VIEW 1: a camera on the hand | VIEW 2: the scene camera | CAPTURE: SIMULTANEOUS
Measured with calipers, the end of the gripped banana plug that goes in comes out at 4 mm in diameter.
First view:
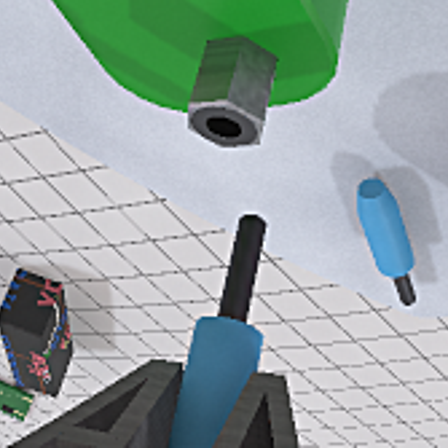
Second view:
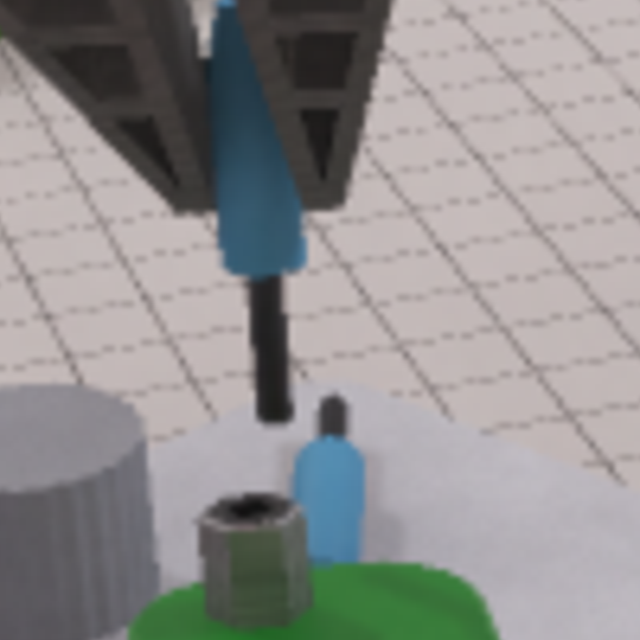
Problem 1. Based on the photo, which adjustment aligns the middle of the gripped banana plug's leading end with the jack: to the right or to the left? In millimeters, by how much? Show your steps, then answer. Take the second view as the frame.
Leading end at (275, 422), jack at (249, 509)
Gap along the axis ≈ 2.2 mm
Pushed straight in, it lands at (277, 441)
Its miss has a component of 33.9 px to the right
Scale that way ≈ 9.56 px/mm
Offset = 33.9 / 9.56 = 3.5 mm
Final answer: Left, 3.5 mm

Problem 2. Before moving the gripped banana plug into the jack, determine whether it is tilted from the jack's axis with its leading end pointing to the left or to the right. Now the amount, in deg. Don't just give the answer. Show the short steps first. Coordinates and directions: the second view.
Leading end at (275, 422)
30 mm back along its center line: (255, 155)
If it were straight, that would be at (249, 155)
The difference has a component of 5.9 px to the right
At about 9.55 px/mm, that's 5.9 / 9.55 = 0.6 mm
Its rear end leans asin(0.6 / 30) = 1° that way, so its leading end points to the left
Final answer: Left, 1 degree

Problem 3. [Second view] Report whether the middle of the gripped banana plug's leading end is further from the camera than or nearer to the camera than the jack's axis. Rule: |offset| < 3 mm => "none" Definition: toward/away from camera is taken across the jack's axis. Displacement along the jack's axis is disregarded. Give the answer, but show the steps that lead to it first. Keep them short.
The second view: leading end at (275, 422), jack at (249, 509)
The first view: leading end at (253, 218), jack at (223, 127)
Let g be the gap along the axis, d the offset away from the second view's camera, and s the offset to the right in the second view
s ≈ 3.5 mm
In the second view it looks 9.0 mm out along the axis: 0.93 g + 0.36 d = 9.0
In the first view it looks 7.2 mm across the axis (right is positive): 0.53 d - 0.85 s = 7.2
Solving: g = 2.2 mm, d = 19.2 mm
Final answer: Further
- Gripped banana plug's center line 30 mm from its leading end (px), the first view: (212, 411)
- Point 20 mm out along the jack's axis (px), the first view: (191, 262)
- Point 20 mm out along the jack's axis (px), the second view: (231, 326)
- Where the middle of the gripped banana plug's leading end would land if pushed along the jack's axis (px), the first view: (256, 206)

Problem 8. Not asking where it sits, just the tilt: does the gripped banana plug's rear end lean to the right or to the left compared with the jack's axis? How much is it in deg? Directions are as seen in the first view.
Left, 1 degree
